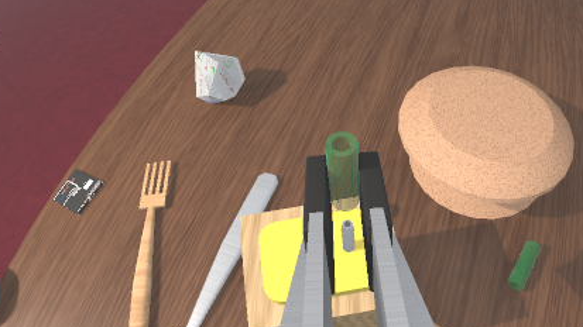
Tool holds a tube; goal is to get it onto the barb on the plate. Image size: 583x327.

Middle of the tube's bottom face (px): (345, 199)
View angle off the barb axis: 31°
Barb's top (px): (347, 224)

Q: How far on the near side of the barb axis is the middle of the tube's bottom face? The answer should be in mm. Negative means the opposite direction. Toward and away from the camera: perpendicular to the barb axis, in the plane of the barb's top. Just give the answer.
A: 5.1
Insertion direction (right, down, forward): [0.00, 0.53, 0.85]
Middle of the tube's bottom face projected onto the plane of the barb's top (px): (347, 235)
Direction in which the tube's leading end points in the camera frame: [0.01, 0.53, 0.85]
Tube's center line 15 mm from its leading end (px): (343, 173)
